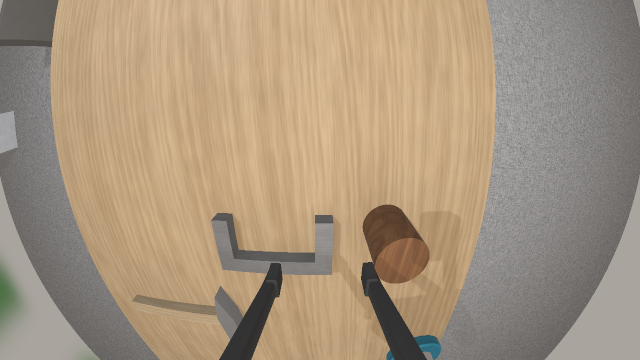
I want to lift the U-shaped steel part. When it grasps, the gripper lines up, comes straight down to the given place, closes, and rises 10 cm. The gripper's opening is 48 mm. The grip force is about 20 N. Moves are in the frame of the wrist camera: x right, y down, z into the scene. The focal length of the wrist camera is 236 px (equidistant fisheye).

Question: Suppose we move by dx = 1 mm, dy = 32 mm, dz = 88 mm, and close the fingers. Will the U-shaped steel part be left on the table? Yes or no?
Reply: Yes

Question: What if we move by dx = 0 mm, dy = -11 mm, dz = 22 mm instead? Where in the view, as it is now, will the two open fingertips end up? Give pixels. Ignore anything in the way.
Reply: (286, 244) and (356, 243)

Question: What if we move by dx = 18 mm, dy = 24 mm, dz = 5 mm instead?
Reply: (312, 302) and (385, 298)
